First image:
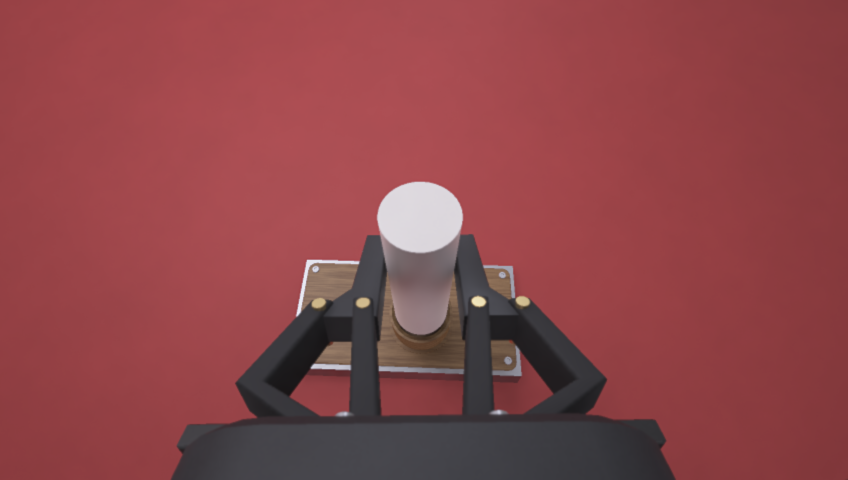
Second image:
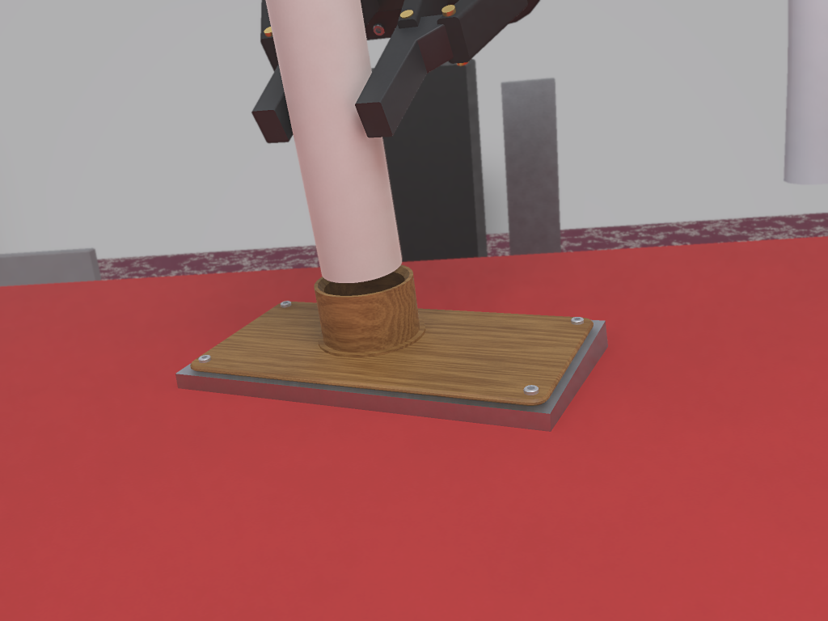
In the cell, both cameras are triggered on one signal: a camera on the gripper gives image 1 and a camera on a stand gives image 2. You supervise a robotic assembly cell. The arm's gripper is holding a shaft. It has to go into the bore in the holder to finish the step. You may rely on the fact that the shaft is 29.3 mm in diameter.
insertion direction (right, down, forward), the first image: [0.00, 0.45, 0.89]
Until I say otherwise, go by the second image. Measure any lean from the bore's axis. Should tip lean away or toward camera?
toward
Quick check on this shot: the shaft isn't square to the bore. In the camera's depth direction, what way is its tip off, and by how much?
Away from the camera, 3°
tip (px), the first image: [420, 308]
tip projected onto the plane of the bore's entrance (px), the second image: [363, 279]
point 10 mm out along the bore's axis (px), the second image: [359, 252]
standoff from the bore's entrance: 4.7 mm
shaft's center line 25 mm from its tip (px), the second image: [349, 200]
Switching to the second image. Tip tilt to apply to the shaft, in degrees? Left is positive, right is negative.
+2°
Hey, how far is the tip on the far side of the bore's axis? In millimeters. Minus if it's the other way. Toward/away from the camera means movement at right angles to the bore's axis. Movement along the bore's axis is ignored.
0.1
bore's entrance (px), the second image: [363, 279]
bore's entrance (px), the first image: [420, 311]
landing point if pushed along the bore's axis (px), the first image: [420, 311]
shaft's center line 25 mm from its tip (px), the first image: [420, 291]
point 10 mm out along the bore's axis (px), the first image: [420, 305]
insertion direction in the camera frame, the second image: [0.12, 0.92, 0.36]
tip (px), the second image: [361, 266]
